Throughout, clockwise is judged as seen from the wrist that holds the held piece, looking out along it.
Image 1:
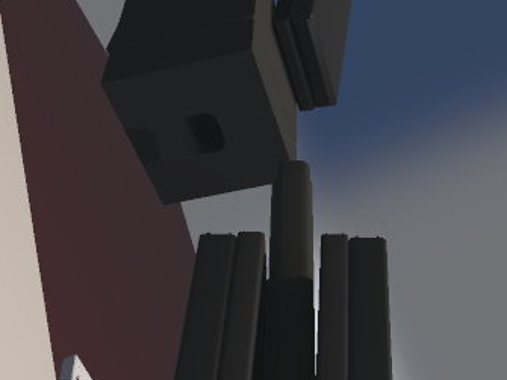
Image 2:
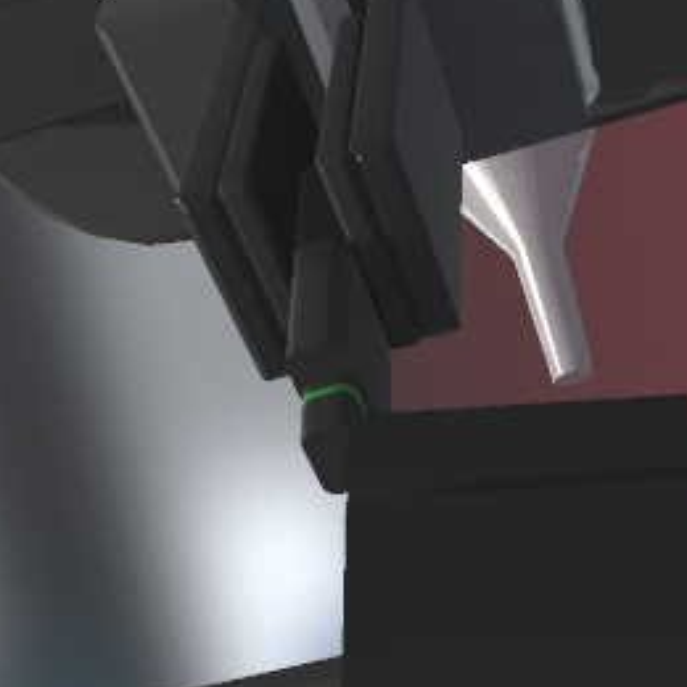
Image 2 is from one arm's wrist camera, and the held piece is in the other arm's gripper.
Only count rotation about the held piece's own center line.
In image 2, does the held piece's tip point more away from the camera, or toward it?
Toward
